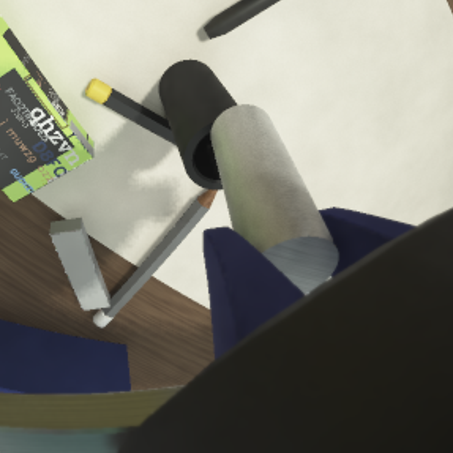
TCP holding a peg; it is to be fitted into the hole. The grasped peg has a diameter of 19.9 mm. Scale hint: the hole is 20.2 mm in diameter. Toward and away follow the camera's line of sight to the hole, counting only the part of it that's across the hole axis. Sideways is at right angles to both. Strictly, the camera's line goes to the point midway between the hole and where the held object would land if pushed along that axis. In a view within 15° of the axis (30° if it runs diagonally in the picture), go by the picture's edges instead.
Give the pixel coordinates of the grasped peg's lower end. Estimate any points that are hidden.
[242, 132]

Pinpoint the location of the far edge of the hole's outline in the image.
[236, 176]

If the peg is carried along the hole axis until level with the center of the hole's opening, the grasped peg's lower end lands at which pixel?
[237, 126]

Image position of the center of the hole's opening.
[224, 156]

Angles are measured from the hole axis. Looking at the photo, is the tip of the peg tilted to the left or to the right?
To the right.

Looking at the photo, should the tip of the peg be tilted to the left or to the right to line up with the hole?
To the left.

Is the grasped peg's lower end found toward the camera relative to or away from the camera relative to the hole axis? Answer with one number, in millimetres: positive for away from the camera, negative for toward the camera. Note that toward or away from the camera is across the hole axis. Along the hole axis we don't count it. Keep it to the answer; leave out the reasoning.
-7.4

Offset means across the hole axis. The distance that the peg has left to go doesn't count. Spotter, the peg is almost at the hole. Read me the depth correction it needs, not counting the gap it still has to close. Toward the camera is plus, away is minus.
-7.4 mm

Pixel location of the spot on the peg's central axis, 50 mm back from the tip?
[284, 247]

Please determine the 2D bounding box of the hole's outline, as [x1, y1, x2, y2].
[194, 129, 252, 181]
